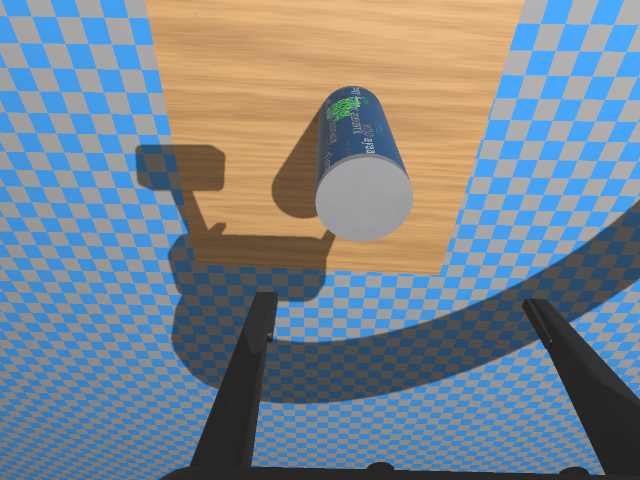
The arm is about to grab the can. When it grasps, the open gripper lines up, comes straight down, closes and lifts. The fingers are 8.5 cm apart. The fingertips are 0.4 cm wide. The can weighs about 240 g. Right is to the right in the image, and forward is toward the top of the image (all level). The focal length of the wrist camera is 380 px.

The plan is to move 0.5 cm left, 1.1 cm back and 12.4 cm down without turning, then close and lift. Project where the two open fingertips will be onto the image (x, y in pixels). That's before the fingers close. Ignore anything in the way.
(291, 167) and (426, 171)

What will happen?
It's held firmly, and lifts cleanly.

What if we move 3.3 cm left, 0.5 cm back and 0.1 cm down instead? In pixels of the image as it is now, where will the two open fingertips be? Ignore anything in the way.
(187, 302) and (425, 307)

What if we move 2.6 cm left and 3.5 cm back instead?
(219, 356) and (430, 361)

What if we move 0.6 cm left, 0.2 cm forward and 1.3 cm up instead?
(254, 320) and (521, 327)

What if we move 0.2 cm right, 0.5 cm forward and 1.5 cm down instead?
(286, 257) and (515, 263)
